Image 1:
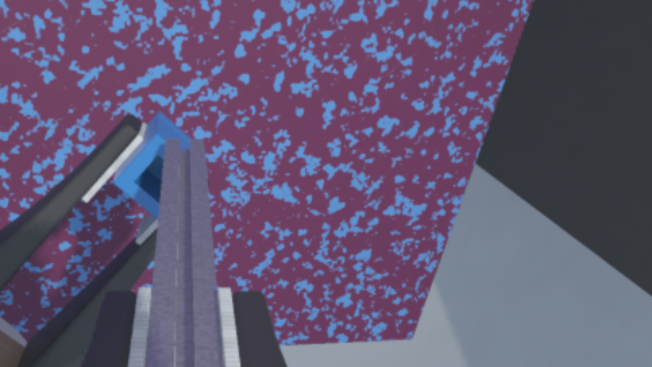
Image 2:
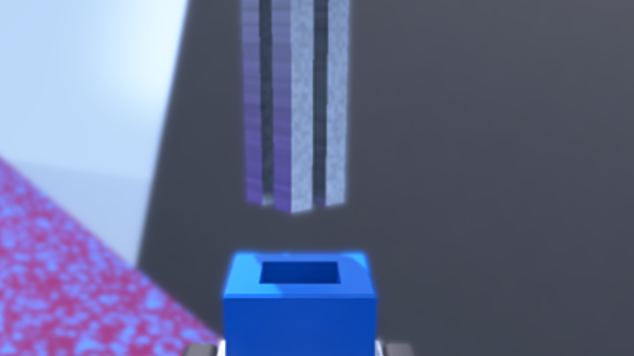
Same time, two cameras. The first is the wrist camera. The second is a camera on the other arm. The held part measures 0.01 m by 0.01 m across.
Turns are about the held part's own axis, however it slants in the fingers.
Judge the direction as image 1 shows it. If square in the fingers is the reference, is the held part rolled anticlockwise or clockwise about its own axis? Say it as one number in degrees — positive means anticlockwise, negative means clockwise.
0.0

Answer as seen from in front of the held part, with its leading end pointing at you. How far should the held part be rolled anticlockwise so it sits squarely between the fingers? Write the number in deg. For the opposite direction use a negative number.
0.0

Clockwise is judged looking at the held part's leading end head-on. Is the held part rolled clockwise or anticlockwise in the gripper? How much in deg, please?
0.0 degrees
